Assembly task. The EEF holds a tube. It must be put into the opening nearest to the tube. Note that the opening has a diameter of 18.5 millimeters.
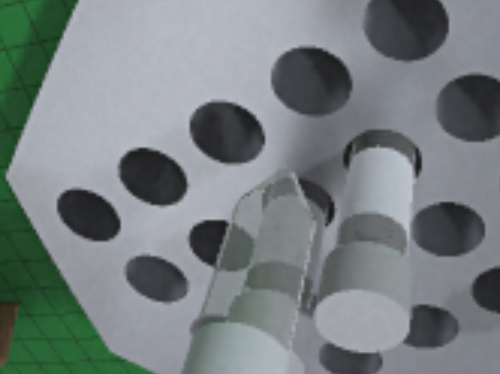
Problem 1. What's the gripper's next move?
It's lined up and straight, so push it straight in.
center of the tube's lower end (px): (286, 175)
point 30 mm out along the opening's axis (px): (287, 163)
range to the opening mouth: 19.7 cm
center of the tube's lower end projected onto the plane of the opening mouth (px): (311, 86)
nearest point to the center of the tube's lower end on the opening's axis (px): (285, 171)
